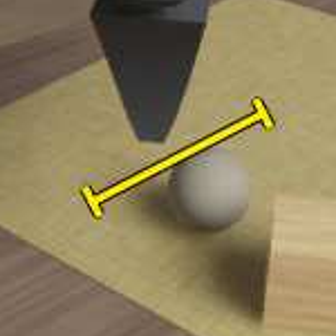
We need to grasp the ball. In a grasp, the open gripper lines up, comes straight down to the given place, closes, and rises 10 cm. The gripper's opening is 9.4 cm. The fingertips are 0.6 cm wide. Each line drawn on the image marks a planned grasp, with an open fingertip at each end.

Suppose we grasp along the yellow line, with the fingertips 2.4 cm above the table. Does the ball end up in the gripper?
No.
